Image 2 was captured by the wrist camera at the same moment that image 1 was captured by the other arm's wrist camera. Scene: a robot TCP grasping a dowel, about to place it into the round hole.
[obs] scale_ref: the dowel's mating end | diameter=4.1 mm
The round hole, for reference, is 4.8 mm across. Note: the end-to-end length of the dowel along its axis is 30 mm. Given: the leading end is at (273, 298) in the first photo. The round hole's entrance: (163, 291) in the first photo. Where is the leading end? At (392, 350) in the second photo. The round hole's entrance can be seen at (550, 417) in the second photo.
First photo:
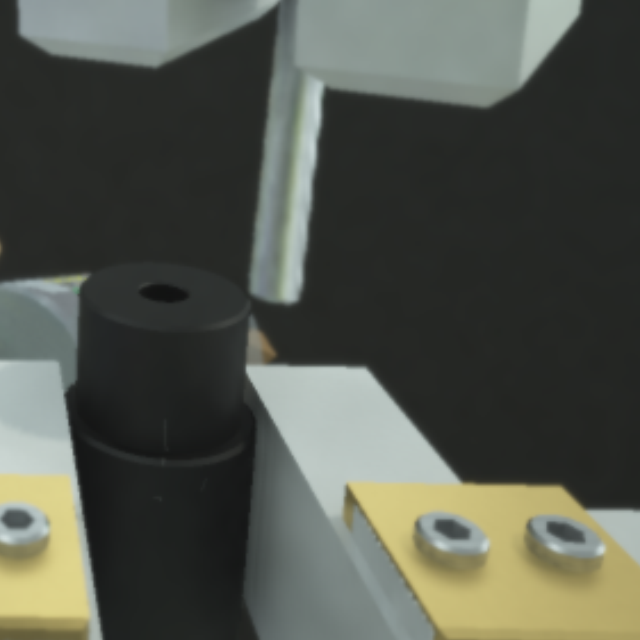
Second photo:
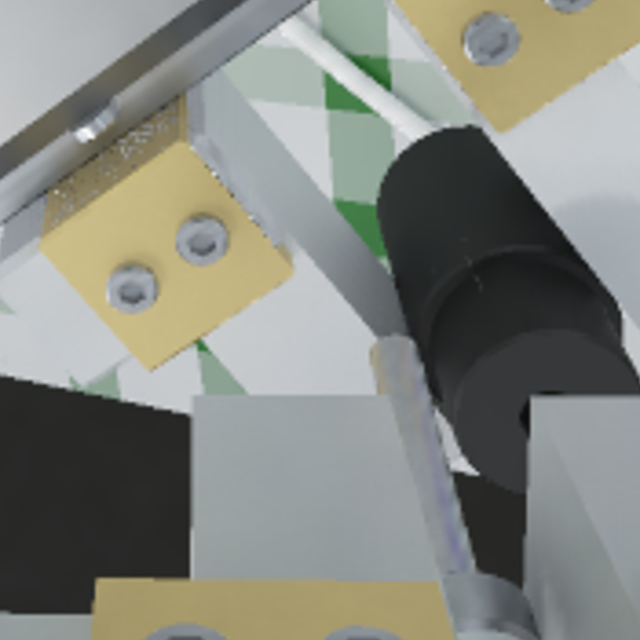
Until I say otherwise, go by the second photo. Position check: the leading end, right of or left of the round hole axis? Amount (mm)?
Left, 11 mm

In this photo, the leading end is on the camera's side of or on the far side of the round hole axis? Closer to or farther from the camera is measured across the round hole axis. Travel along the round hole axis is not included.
Camera's side

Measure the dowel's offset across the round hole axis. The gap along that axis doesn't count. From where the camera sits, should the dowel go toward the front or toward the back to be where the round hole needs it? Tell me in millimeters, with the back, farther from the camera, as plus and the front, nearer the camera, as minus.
+15 mm

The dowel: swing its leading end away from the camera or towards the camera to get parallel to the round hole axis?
Away

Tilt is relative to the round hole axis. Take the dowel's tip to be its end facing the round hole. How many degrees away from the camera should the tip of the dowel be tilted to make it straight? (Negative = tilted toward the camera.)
13°
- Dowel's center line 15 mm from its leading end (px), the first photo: (293, 115)
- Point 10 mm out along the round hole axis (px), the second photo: (578, 486)
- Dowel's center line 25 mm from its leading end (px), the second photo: (456, 611)
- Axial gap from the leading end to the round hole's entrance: 7 mm
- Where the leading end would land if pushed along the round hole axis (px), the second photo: (382, 308)
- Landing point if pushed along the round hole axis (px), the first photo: (266, 376)
